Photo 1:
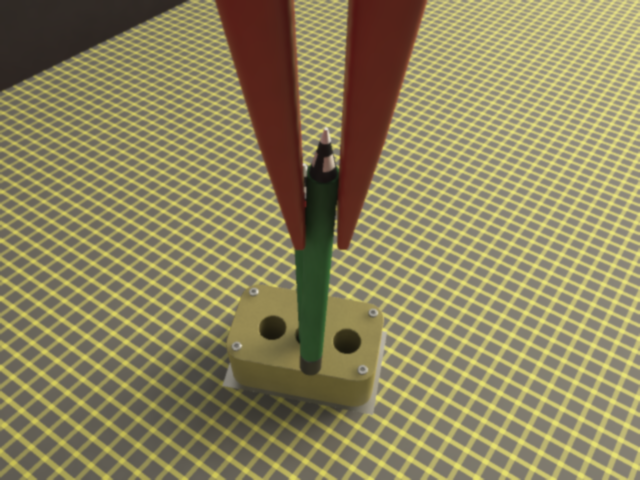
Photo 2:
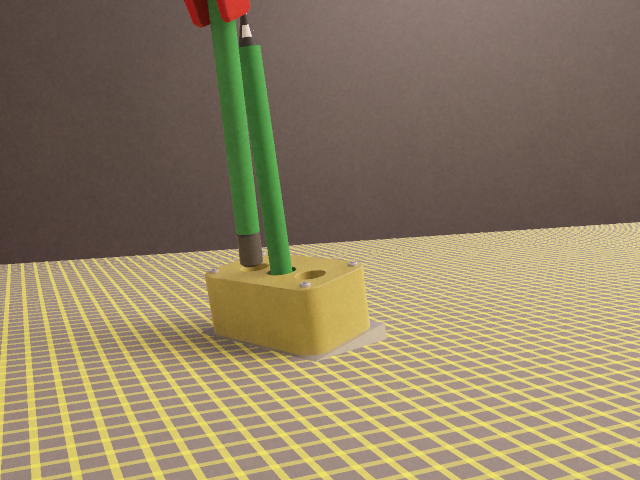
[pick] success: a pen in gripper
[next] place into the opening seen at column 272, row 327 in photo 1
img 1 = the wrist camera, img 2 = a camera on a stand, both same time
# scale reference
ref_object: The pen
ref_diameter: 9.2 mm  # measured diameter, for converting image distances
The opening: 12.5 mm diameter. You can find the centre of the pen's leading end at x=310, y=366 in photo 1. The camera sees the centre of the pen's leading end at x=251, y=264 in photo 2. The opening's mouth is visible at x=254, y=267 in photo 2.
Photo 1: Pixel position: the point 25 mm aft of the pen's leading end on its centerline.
x=312, y=337

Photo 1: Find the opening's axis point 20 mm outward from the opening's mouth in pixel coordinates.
x=269, y=304

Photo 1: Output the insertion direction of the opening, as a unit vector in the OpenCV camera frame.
[0.00, 0.60, 0.80]

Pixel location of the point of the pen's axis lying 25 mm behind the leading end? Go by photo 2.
x=244, y=203

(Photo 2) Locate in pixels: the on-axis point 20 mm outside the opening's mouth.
x=247, y=223

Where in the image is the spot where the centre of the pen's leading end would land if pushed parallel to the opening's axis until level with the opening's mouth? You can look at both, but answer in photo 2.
x=255, y=285

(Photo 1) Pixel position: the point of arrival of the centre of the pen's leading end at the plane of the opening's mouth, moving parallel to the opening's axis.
x=310, y=375

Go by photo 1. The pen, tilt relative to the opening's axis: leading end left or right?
left

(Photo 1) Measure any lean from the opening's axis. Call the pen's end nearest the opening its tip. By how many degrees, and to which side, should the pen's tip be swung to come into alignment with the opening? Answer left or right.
2 degrees, right

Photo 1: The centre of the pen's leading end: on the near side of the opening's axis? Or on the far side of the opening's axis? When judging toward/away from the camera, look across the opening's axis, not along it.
near side

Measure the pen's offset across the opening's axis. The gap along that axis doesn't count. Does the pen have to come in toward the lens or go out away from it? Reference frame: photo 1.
out

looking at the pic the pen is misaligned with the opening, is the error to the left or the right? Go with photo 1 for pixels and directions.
to the right
